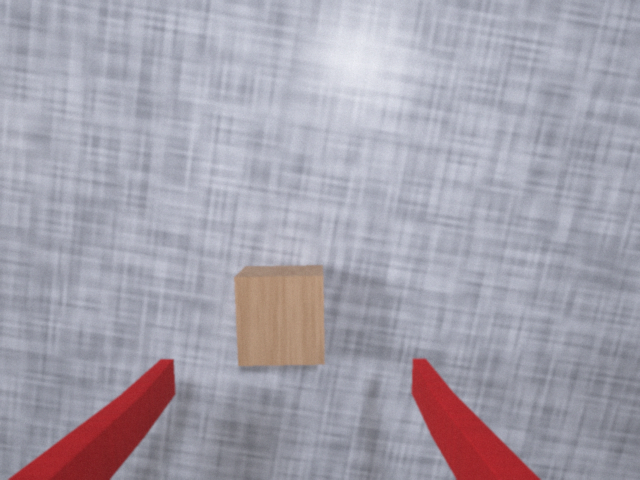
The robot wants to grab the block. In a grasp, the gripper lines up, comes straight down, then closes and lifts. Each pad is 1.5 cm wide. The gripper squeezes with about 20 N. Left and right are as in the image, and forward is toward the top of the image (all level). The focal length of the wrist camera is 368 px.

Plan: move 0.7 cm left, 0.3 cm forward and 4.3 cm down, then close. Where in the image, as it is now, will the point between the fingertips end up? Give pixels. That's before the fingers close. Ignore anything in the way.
[285, 328]

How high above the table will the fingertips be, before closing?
3.1 cm

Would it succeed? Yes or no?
No

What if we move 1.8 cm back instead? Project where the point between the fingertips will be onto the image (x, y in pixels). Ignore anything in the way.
[293, 418]

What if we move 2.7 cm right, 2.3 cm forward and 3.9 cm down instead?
[354, 293]

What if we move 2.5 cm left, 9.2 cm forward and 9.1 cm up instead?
[19, 13]

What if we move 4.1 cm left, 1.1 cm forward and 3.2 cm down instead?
[211, 321]
